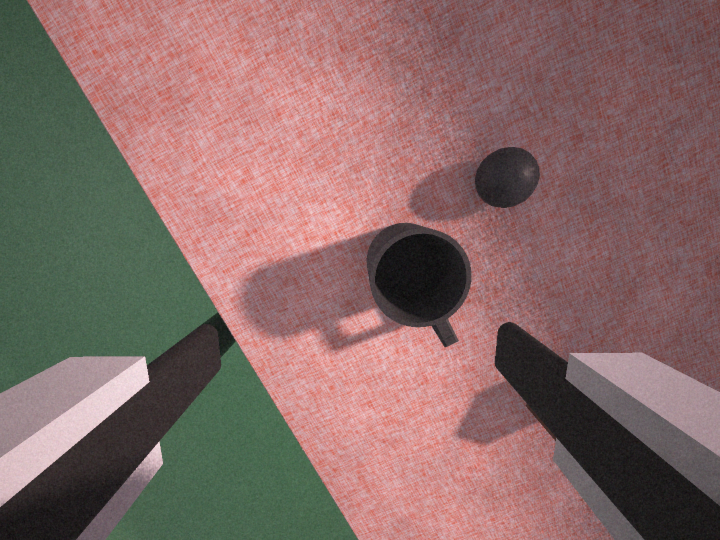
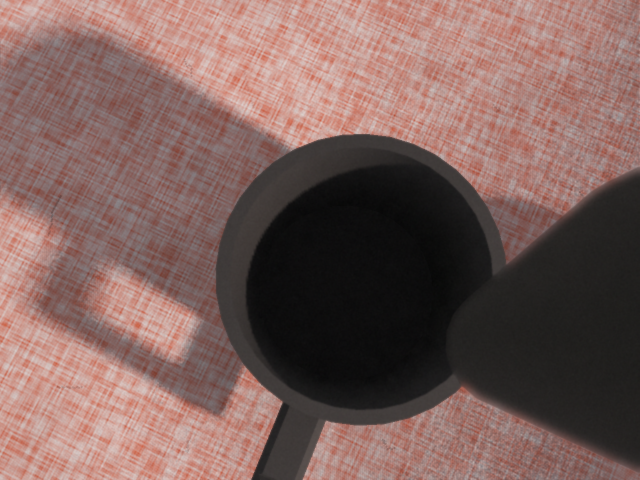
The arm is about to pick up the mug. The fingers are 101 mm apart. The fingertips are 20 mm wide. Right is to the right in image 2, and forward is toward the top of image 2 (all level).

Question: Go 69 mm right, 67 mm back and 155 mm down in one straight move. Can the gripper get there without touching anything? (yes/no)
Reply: no
